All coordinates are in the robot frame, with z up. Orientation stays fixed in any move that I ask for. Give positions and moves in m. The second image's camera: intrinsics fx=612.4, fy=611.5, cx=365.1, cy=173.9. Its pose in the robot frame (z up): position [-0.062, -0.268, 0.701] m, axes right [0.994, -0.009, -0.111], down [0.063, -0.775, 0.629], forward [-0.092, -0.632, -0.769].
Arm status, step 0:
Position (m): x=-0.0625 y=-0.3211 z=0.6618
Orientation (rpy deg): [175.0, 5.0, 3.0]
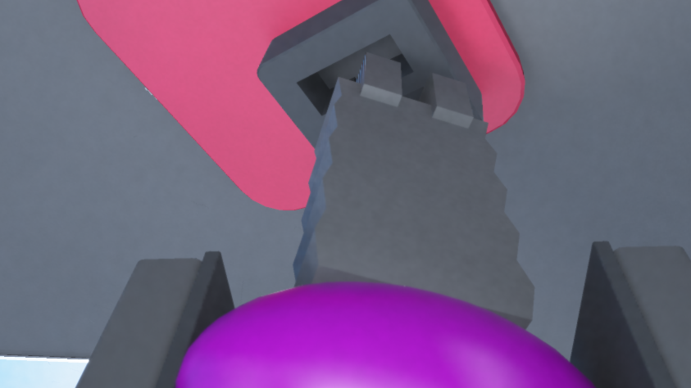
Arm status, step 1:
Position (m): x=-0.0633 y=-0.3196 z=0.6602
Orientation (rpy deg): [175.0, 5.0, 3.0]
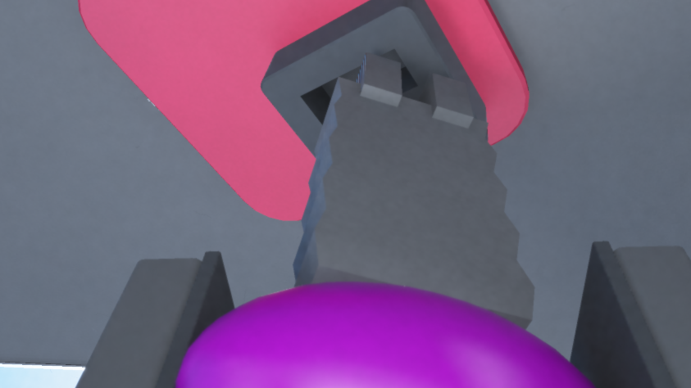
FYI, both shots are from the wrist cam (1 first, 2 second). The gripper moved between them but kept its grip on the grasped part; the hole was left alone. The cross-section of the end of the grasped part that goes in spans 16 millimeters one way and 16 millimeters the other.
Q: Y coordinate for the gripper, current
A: -0.3196 m
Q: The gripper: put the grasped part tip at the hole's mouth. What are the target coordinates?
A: x=-0.0673 y=-0.3222 z=0.6583
